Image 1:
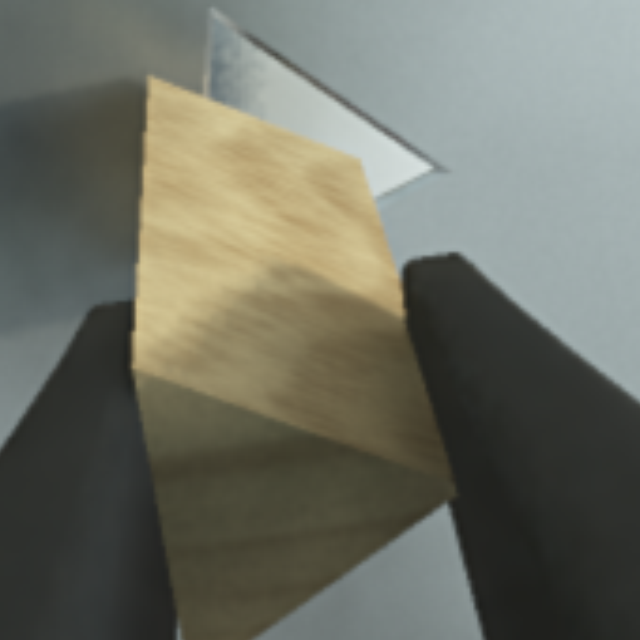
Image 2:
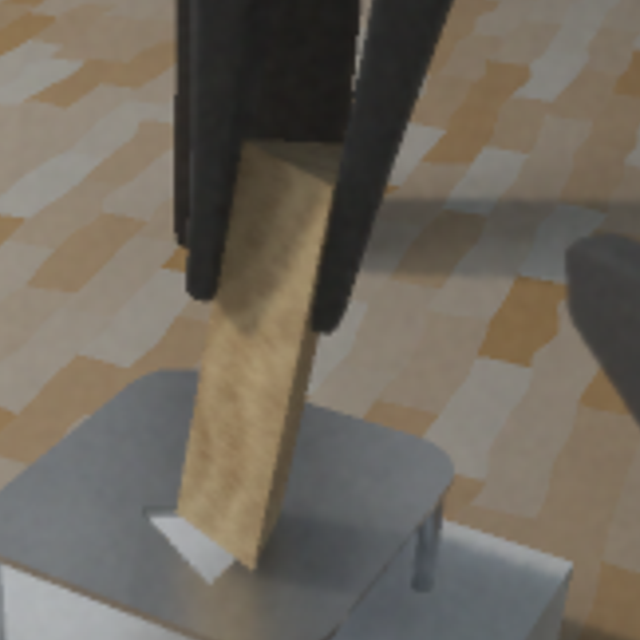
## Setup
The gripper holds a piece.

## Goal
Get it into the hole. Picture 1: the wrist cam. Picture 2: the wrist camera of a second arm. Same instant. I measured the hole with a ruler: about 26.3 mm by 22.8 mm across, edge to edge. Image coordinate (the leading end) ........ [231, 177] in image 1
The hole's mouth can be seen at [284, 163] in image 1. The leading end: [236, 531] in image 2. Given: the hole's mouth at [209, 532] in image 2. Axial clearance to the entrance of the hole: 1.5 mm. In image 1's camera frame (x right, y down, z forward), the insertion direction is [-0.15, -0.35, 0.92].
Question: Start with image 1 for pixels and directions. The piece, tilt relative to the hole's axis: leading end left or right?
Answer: right
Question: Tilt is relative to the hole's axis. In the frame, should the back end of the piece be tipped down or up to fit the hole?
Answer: up
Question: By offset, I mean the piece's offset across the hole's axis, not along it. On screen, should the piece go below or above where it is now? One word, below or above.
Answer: above
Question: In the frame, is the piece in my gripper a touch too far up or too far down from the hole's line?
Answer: down
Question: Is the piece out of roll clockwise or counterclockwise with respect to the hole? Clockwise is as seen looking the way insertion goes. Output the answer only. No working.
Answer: counterclockwise
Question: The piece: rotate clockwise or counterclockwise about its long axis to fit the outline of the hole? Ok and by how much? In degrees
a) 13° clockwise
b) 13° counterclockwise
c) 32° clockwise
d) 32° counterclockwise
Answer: a
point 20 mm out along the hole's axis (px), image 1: [320, 206]
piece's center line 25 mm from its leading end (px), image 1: [239, 257]
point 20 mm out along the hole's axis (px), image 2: [212, 446]
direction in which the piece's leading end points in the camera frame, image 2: [-0.13, 0.82, 0.55]
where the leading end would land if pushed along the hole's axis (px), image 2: [236, 537]
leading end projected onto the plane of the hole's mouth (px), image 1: [229, 174]
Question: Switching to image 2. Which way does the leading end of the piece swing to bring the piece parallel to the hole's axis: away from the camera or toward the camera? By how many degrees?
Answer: 1° away
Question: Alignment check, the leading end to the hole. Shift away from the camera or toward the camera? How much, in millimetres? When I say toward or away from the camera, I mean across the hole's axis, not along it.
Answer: 1.3 mm away
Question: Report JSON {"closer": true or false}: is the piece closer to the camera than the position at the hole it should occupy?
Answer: {"closer": true}
